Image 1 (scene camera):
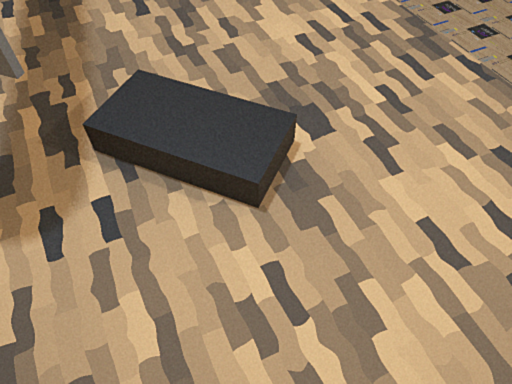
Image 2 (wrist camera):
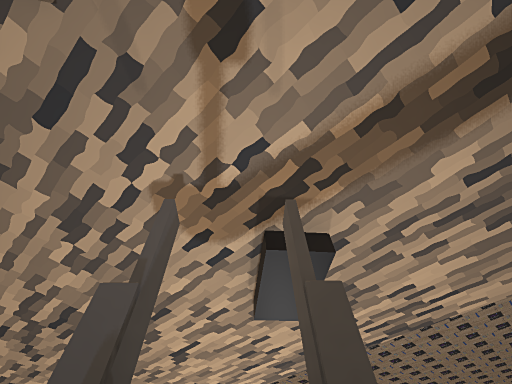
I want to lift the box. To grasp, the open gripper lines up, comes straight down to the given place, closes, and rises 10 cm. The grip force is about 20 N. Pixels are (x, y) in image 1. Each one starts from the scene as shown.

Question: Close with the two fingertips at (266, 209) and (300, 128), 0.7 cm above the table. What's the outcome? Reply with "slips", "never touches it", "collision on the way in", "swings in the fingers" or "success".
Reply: success

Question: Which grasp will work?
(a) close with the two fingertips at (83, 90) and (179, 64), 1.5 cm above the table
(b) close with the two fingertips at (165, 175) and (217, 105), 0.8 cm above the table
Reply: (b)

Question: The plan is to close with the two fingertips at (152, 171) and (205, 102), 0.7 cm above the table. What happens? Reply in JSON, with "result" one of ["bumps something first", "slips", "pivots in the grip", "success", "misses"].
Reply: {"result": "success"}

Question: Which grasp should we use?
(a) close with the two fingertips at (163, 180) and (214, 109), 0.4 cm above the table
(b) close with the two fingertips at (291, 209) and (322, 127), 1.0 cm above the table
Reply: (a)

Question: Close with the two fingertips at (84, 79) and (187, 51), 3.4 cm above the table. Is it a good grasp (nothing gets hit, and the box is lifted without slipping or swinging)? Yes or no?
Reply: No

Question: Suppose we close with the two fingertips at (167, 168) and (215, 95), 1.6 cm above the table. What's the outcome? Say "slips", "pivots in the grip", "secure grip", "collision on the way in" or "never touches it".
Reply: secure grip

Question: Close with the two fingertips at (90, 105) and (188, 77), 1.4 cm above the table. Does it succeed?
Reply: No.

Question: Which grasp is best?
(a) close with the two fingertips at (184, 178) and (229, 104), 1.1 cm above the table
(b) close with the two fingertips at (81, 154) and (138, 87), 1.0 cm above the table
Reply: (a)
